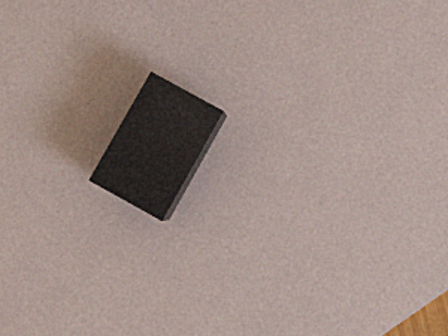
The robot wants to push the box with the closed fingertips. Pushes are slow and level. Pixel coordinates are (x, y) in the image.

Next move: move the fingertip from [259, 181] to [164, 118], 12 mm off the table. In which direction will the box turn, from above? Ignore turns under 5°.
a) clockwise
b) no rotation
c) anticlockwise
c

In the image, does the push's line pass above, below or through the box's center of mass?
Above it

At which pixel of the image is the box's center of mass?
[160, 147]

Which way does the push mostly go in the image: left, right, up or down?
left
